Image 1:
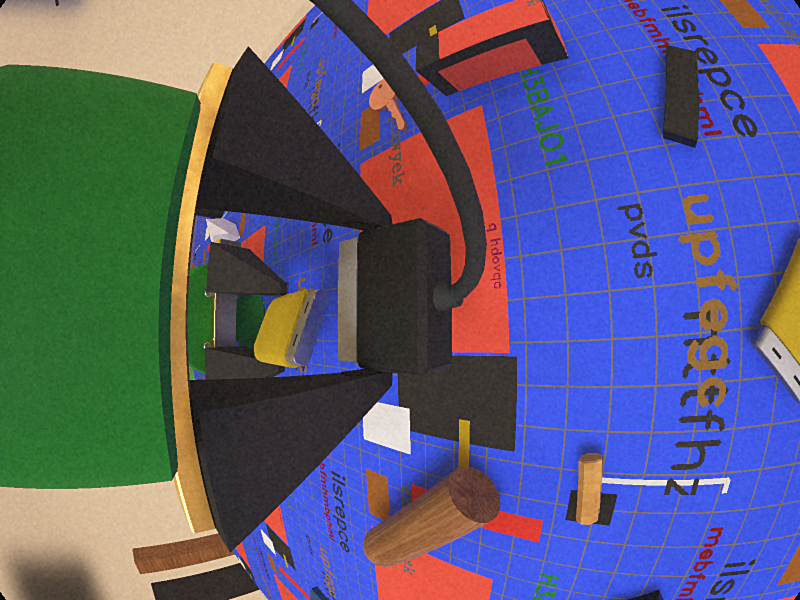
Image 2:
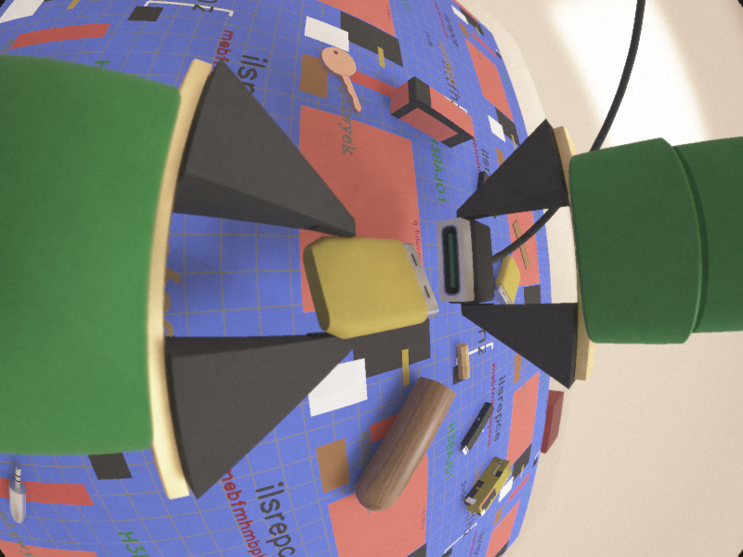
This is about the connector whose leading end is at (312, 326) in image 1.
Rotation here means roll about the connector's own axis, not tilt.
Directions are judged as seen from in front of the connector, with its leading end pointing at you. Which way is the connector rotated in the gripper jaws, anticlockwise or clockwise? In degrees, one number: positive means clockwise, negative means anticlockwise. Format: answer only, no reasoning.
23

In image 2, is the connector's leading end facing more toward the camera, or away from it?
away

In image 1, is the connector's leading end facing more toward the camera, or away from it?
toward

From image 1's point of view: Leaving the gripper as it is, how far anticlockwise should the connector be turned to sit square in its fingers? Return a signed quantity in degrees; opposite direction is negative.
23

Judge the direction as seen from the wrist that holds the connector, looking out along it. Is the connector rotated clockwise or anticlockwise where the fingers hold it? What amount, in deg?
23° anticlockwise

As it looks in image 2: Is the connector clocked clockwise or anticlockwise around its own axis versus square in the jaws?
anticlockwise
